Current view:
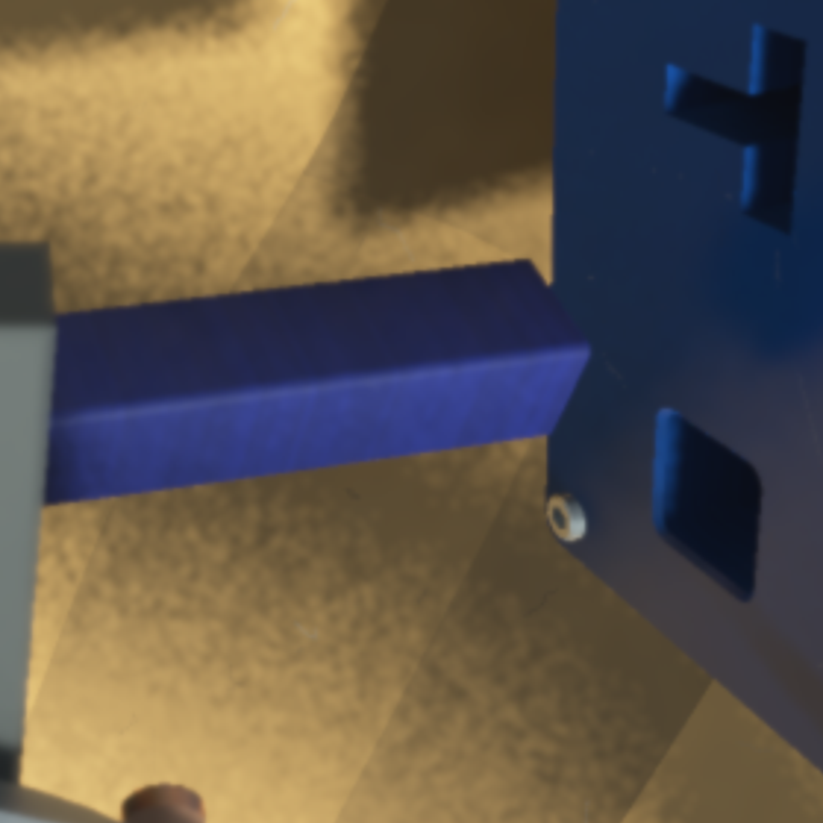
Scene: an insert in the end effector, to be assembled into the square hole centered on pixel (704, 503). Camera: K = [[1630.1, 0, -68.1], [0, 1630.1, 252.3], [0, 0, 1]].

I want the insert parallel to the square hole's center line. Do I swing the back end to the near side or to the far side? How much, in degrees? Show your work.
If it were straight, the insert would be seen about 61° from end-on
It's seen about 59° from end-on
Its back end leans 61 - 59 = 2° to the near side, so its tip points to the far side
=> 2° to the far side
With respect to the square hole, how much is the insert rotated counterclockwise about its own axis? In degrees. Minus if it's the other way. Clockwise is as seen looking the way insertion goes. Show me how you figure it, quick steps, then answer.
Across its tip, its midline runs from (506, 299) to (569, 395)
Matched to the square hole, that would run from (500, 321) to (575, 373)
So it's rolled about 23° clockwise
=> -23
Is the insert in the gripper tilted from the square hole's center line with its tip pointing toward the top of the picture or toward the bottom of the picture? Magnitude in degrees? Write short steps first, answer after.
Tip at (536, 346)
30 mm back along its center line: (236, 385)
If it were straight, that would be at (237, 415)
The difference has a component of 27.7 px toward the top of the picture
At about 11.17 px/mm, that's 27.7 / 11.17 = 2.5 mm
Its back end leans asin(2.5 / 30) = 5° that way, so its tip points toward the bottom of the picture
=> 5° down
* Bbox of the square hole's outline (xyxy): [655, 409, 758, 601]
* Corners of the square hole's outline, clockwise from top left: (661, 409), (758, 474), (748, 601), (655, 528)
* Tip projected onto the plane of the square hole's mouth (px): (647, 321)
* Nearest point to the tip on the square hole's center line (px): (592, 531)
